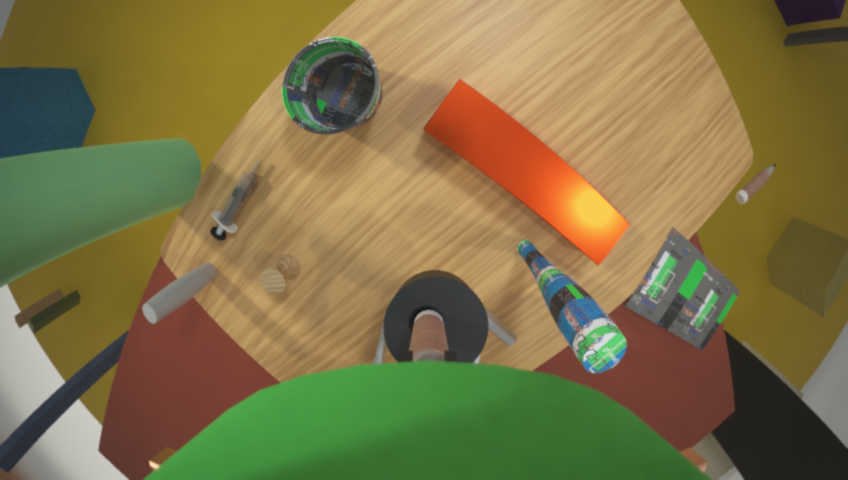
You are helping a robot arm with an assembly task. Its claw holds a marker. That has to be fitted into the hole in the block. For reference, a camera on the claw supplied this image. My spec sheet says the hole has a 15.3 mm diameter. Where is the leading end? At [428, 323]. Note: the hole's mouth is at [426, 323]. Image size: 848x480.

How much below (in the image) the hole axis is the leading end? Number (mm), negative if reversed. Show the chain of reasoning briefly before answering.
Leading end at [428, 323], hole at [426, 323]
Gap along the axis ≈ 2.5 mm
Pushed straight in, it lands at [428, 322]
Its miss has a component of 0.5 px toward the top of the picture
Scale that way ≈ 1.86 px/mm
Offset = 0.5 / 1.86 = 0.3 mm
So: -0.3
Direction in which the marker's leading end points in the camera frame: [0.01, 0.01, 1.00]
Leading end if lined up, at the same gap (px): [426, 324]
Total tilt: 0 degrees
